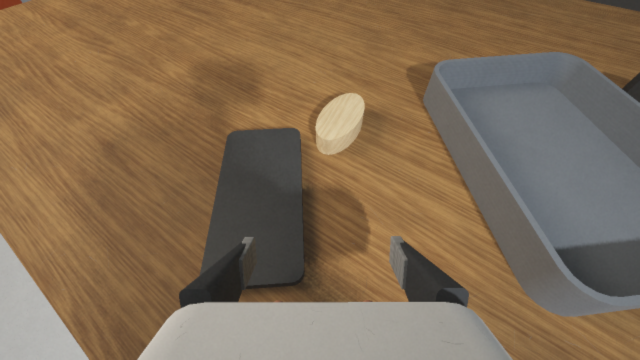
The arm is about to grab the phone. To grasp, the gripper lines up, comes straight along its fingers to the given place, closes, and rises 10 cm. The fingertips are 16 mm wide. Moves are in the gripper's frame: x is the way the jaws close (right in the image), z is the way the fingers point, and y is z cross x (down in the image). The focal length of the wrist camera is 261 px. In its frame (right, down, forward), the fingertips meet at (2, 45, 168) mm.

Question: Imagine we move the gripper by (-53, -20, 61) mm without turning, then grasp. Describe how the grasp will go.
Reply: It's held firmly, and lifts cleanly.
